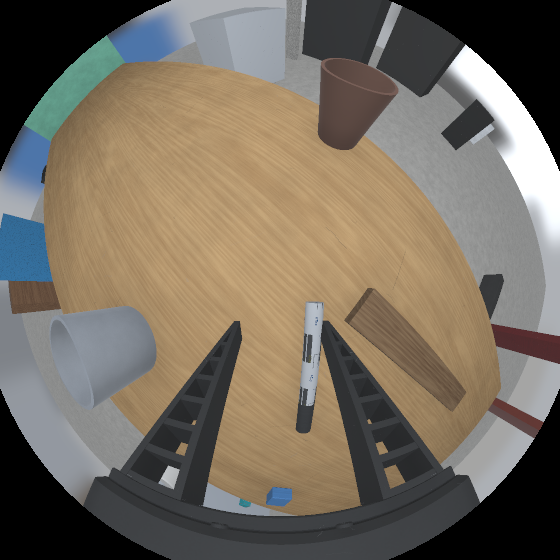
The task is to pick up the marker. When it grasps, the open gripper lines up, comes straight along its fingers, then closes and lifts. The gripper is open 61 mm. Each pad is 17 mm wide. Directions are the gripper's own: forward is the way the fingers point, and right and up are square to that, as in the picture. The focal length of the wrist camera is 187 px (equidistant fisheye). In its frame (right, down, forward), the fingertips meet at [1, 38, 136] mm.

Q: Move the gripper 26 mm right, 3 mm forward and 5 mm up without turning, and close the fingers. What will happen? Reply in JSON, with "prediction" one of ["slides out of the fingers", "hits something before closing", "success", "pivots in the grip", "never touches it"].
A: {"prediction": "never touches it"}

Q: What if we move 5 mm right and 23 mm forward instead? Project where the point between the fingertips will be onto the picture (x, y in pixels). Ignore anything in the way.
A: [287, 315]

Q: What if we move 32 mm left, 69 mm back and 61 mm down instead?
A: [235, 447]
